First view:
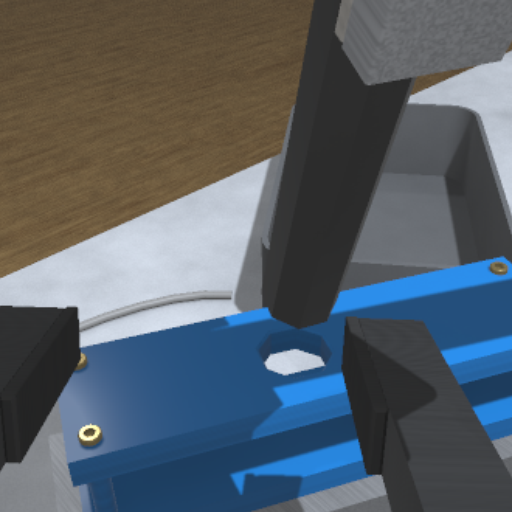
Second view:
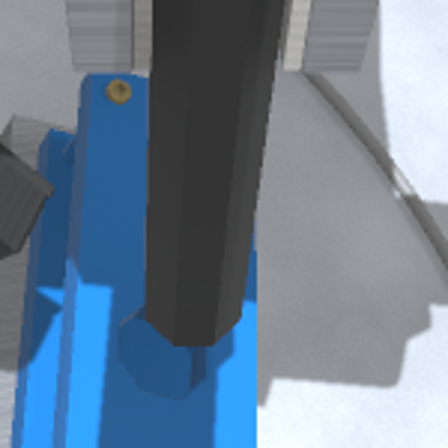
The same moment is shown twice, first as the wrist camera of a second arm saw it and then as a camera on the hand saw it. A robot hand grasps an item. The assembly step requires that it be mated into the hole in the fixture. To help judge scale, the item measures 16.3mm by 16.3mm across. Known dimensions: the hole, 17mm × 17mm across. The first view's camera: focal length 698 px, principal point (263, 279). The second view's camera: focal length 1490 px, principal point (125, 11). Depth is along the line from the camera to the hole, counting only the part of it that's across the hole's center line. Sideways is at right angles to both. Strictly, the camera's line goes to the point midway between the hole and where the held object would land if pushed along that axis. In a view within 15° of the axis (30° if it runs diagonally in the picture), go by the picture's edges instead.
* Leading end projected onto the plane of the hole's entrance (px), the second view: (150, 343)
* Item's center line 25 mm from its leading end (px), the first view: (317, 229)
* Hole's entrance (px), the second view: (164, 348)
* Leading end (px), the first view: (299, 295)
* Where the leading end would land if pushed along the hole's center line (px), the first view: (297, 357)
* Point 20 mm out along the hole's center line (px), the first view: (297, 285)
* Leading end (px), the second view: (192, 301)

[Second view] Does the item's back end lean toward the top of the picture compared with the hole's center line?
Yes

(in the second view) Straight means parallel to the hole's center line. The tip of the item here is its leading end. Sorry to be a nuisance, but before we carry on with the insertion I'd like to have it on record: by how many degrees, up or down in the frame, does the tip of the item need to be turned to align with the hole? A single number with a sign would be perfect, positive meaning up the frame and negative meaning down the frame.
+16.8°

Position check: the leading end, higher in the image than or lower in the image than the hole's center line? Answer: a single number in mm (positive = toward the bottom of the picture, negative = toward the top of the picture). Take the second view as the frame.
-2

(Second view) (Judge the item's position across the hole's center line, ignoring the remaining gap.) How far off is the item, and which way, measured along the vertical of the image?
2 mm toward the top
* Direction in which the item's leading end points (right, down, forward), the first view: [-0.10, 0.55, 0.83]
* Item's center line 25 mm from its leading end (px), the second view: (197, 228)

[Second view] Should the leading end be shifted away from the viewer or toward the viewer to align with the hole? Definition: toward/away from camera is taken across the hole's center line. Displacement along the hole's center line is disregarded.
Away

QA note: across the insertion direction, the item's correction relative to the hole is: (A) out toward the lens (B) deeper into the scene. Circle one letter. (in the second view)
B
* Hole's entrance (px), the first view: (295, 350)

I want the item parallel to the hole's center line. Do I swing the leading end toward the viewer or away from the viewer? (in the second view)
Toward

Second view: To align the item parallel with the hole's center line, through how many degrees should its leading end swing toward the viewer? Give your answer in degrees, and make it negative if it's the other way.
+13.0

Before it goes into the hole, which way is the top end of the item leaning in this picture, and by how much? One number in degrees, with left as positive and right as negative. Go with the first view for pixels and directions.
-7.1°

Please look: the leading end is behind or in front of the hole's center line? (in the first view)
In front

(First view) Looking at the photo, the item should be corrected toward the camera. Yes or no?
No
